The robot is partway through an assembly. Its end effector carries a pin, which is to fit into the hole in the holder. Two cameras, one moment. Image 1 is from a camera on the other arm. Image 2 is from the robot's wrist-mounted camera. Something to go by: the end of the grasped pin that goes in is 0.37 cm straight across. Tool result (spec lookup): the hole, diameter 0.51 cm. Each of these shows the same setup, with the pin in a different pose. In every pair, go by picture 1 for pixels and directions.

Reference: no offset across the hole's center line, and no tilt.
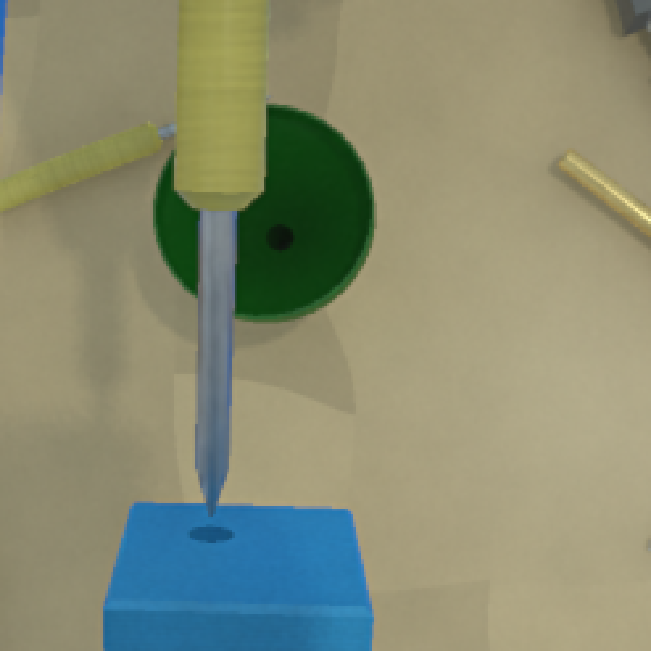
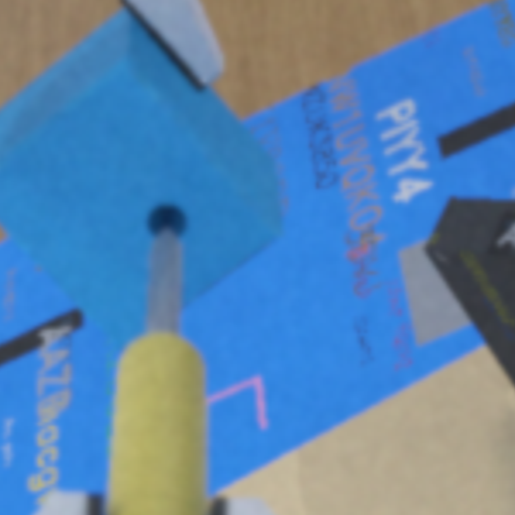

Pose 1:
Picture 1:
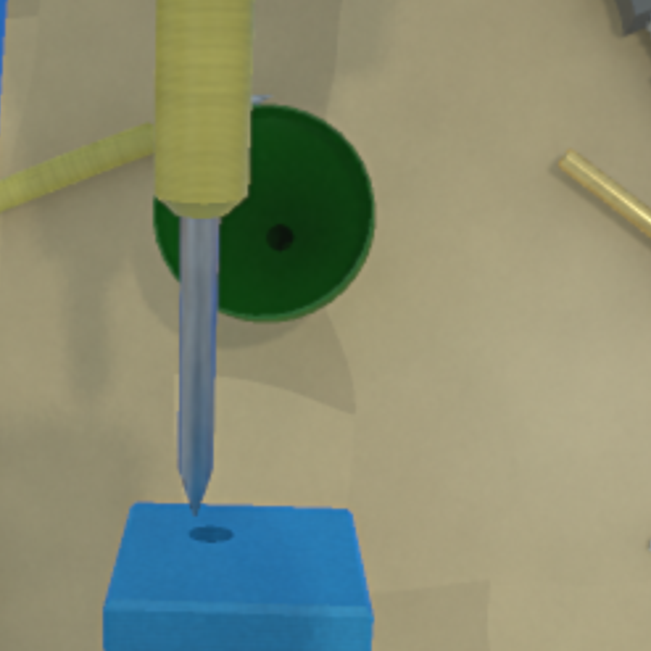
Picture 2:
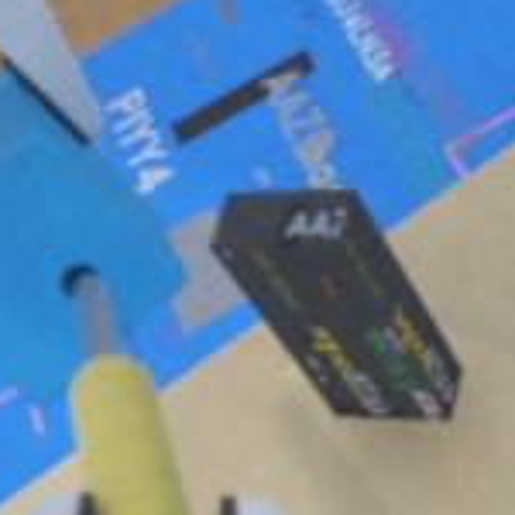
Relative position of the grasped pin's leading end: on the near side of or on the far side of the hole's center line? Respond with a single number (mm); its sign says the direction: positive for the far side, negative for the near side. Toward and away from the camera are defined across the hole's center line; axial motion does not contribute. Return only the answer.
-1.5

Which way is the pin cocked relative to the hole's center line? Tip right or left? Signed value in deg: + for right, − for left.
0.0

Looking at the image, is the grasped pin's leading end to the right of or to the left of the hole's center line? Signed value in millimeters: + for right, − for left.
-1.8

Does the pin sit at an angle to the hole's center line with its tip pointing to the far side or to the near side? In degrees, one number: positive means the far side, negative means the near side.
8.3

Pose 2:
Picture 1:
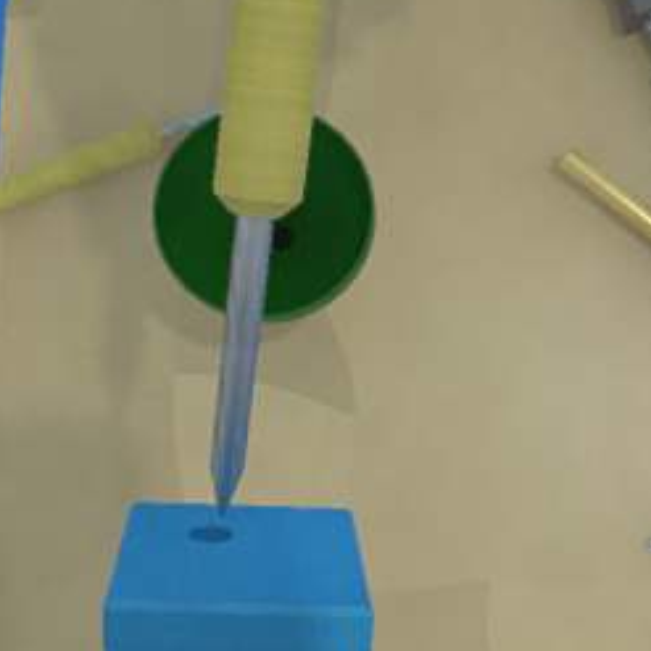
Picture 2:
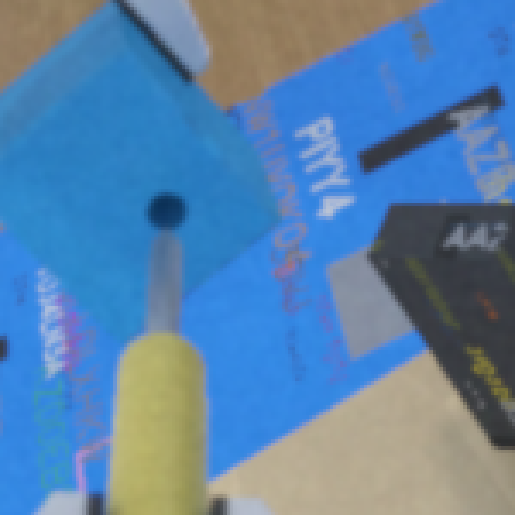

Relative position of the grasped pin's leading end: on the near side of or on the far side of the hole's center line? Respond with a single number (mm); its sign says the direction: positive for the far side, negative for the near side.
1.1

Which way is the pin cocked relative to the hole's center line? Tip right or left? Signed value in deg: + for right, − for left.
-4.5

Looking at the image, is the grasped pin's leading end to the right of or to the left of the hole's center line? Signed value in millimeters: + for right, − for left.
1.2

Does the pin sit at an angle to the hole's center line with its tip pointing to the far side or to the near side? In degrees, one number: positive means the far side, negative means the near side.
1.9

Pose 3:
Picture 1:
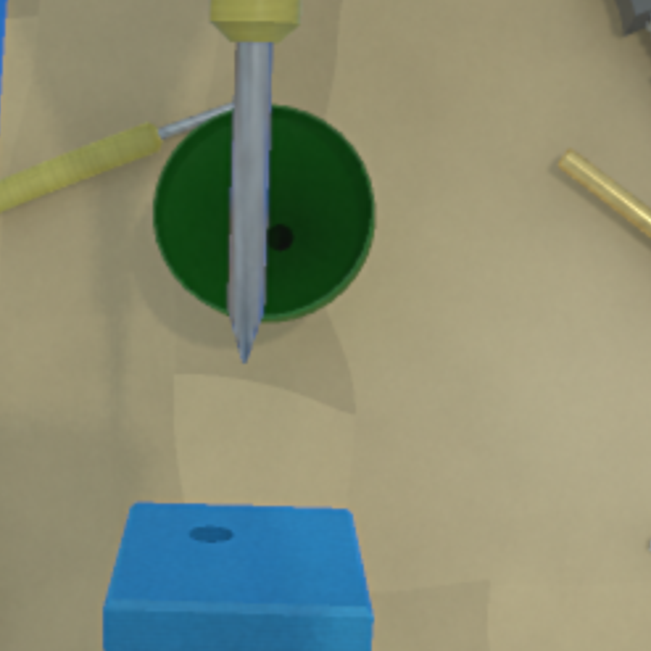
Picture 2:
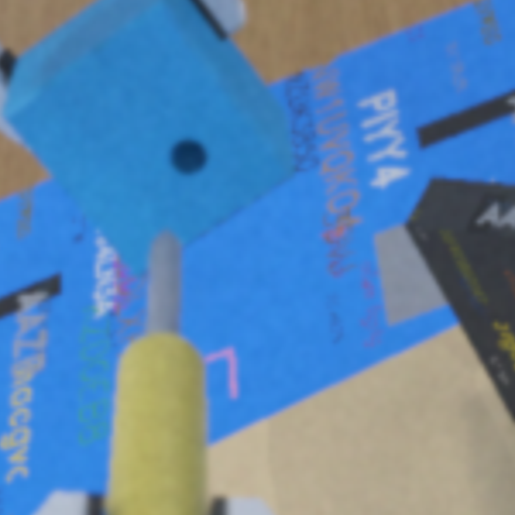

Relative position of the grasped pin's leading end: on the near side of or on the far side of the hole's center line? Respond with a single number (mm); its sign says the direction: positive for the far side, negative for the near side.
-0.1

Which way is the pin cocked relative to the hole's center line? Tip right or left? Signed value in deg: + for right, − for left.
0.0

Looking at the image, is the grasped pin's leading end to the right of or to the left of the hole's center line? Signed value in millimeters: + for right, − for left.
3.1

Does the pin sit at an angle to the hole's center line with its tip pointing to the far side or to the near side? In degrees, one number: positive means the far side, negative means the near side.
0.0
